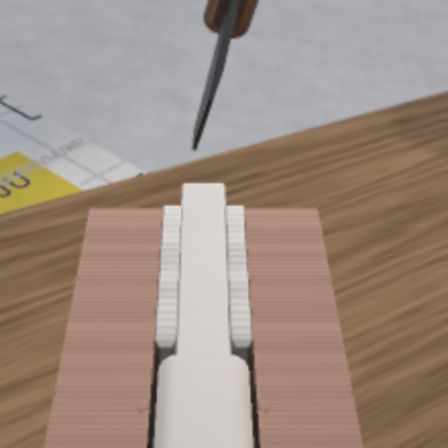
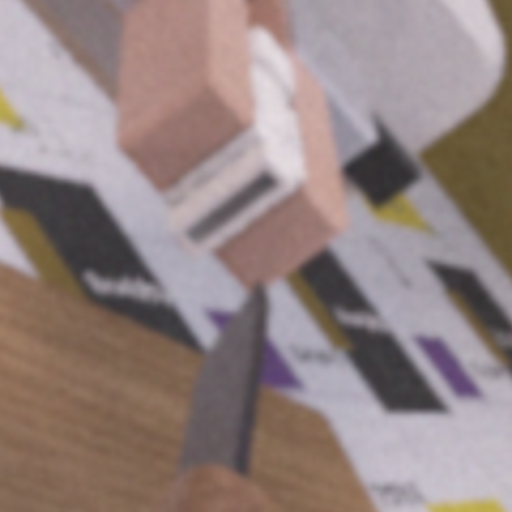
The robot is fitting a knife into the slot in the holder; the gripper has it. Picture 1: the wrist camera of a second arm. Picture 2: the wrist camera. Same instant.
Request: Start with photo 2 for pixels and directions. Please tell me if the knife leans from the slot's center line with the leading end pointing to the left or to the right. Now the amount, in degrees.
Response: right, 5°

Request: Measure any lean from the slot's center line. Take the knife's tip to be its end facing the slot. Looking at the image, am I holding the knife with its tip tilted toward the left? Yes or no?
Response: No

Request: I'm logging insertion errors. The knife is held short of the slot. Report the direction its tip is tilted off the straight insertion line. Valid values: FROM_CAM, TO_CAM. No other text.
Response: FROM_CAM

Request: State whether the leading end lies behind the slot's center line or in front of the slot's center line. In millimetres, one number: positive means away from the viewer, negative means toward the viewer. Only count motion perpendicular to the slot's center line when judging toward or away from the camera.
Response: 0.1

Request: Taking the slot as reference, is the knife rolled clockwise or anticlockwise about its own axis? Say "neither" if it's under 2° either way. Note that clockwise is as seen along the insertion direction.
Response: anticlockwise

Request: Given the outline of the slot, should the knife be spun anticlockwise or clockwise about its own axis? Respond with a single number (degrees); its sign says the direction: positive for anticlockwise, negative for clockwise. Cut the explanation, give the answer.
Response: -17
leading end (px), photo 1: (202, 125)
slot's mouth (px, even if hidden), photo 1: (203, 237)
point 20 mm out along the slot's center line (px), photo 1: (203, 148)
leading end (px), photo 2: (238, 313)
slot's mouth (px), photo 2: (231, 208)
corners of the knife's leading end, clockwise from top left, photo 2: (259, 279), (264, 283), (217, 347), (211, 343)
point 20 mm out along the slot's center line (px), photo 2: (235, 285)
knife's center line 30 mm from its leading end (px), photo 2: (215, 442)
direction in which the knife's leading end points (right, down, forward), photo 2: [0.10, -0.32, 0.94]
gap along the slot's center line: 26.5 mm
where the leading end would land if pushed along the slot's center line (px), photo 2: (231, 209)
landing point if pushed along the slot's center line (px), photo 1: (202, 238)
